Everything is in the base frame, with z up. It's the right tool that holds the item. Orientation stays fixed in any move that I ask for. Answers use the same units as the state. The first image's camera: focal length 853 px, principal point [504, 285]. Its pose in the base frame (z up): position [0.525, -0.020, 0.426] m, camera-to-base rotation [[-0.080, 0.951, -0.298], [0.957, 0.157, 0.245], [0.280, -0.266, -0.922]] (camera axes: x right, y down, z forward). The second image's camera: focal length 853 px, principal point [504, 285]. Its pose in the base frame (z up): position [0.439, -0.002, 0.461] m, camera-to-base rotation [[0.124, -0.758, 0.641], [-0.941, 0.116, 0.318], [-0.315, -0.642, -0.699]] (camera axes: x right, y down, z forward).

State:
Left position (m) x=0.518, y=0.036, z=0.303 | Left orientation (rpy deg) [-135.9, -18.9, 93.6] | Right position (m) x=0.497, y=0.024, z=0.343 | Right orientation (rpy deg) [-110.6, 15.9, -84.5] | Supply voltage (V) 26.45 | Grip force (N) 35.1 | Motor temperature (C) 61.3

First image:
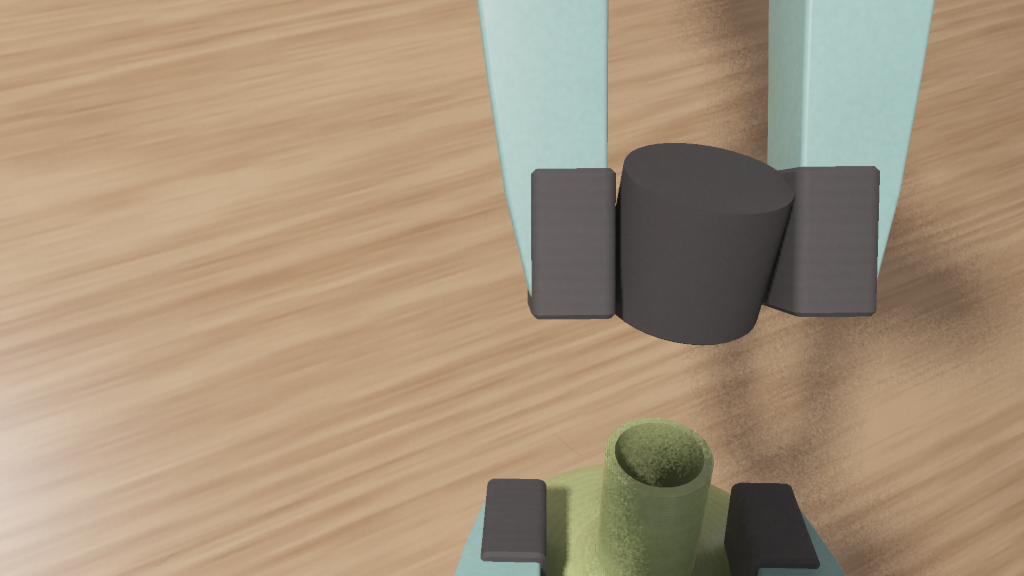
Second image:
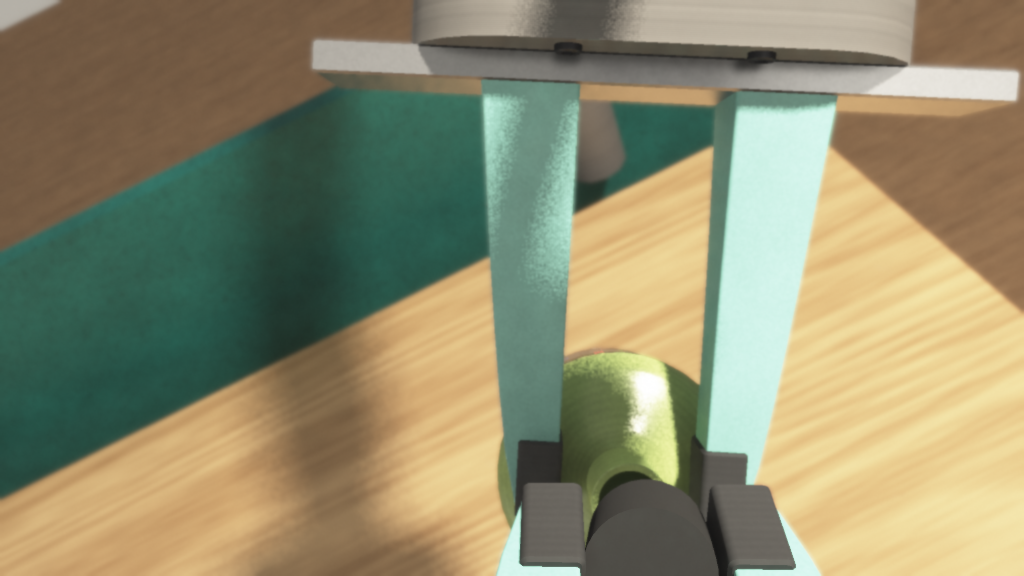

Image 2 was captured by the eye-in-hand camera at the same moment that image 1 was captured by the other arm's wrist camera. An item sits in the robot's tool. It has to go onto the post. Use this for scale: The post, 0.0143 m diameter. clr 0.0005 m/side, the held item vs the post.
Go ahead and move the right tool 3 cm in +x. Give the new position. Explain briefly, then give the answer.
Now at x=0.497, y=0.024, z=0.343
Move by x=0.030, y=0.000, z=0.000
x: 0.497 + 0.030 = 0.527
y: 0.024 + 0.000 = 0.024
z: 0.343 + 0.000 = 0.343
Answer: x=0.527, y=0.024, z=0.343
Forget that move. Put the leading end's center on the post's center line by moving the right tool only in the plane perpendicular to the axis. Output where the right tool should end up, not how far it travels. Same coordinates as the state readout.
x=0.497, y=0.024, z=0.343
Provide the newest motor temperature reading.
61.3 C
